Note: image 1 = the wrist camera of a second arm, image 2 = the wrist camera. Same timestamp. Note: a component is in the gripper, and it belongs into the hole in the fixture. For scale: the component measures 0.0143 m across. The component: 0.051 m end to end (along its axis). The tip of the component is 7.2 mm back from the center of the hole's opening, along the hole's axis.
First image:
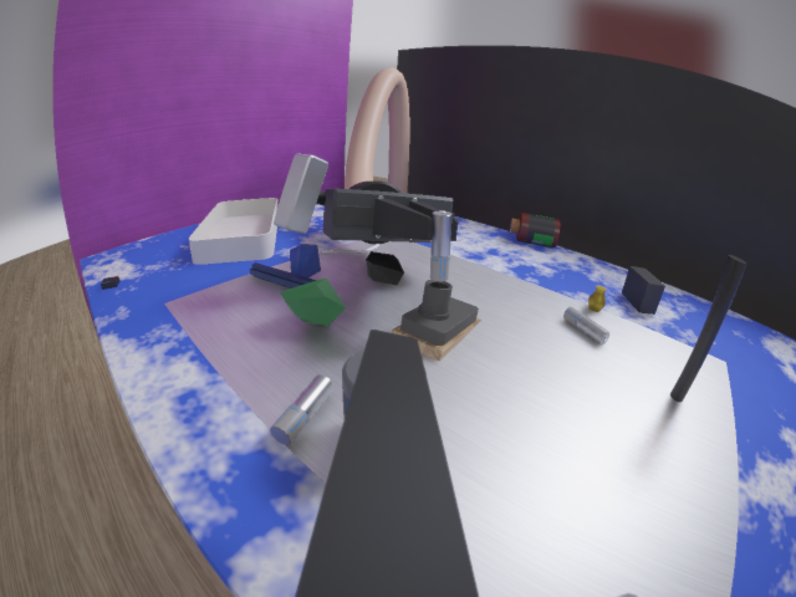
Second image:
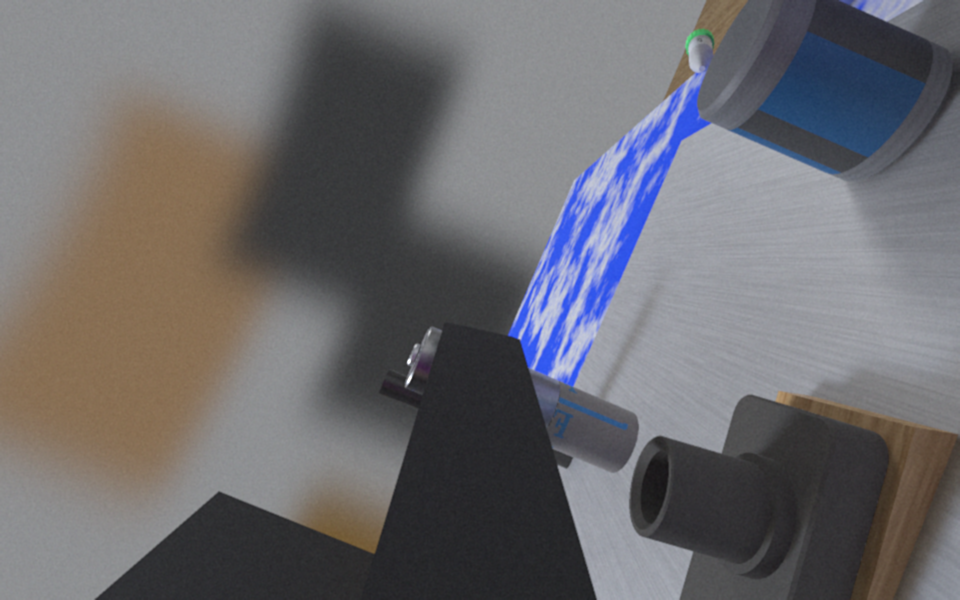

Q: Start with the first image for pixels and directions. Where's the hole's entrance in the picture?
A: (439, 284)
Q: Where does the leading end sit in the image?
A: (439, 278)
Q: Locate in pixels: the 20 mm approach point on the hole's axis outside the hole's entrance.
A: (443, 259)
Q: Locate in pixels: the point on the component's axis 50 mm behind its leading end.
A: (442, 213)
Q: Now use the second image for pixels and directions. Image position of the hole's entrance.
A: (648, 484)
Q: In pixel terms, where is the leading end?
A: (622, 442)
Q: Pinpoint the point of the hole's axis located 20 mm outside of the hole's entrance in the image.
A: (562, 459)
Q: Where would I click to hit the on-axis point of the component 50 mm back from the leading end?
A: (417, 356)
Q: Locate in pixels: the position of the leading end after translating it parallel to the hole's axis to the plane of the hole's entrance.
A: (653, 451)
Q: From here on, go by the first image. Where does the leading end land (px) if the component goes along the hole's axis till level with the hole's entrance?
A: (437, 287)
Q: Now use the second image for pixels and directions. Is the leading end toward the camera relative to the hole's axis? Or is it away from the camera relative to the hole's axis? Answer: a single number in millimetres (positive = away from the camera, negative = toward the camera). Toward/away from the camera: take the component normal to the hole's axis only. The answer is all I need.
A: +1
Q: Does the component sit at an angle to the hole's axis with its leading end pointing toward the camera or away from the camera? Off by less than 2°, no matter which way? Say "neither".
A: Away
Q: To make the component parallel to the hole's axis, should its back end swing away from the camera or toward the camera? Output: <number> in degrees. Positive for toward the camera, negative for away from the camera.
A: -5
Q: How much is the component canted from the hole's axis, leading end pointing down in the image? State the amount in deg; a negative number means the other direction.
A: +6
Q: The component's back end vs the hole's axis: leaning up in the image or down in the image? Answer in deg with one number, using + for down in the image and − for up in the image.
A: -6
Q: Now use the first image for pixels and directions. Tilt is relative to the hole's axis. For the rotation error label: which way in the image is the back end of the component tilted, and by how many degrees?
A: Left, 6°
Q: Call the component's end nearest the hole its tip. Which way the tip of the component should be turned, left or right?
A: It should be turned to the left.
